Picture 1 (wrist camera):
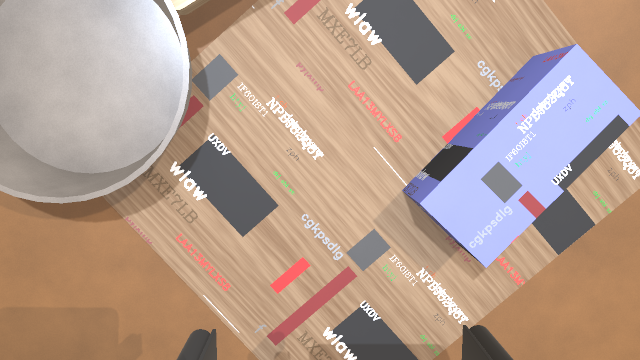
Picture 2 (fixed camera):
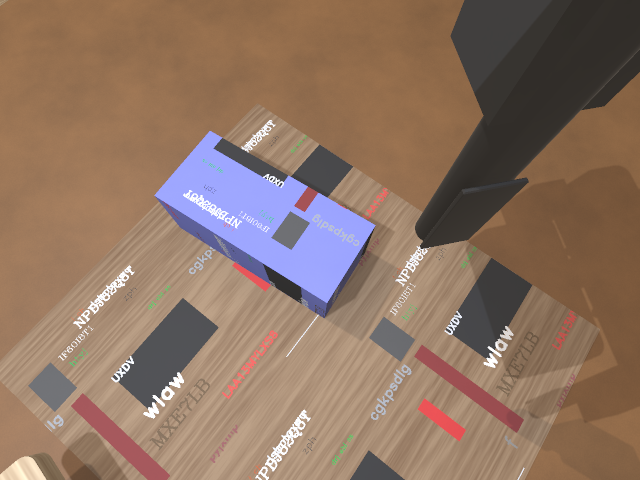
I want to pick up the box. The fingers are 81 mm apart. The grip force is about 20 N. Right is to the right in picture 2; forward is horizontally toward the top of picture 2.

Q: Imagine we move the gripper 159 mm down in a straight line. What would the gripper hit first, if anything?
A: Nothing
